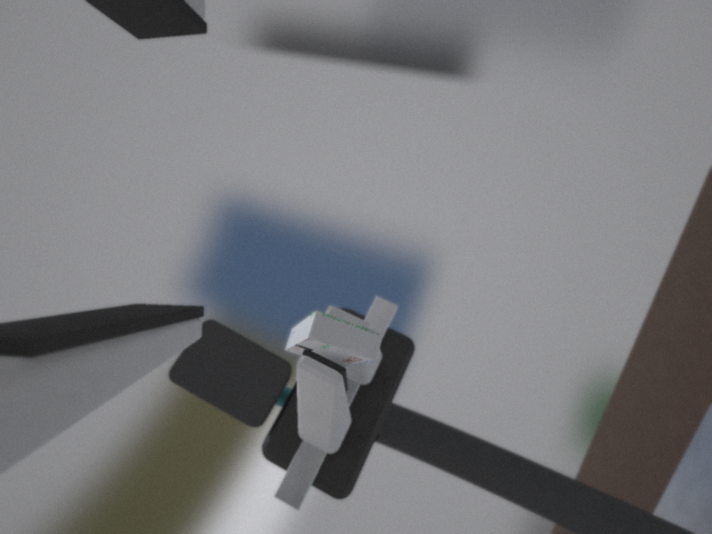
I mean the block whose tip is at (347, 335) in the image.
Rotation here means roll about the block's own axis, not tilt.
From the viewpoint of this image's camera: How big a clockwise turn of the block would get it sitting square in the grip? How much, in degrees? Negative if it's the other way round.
12.1

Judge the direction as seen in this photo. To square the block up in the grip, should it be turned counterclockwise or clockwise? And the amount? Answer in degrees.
Clockwise, 12.1°

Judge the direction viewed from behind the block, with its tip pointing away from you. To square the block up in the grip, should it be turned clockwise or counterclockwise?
Counterclockwise

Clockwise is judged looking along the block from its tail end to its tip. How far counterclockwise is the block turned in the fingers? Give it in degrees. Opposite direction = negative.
-12.1
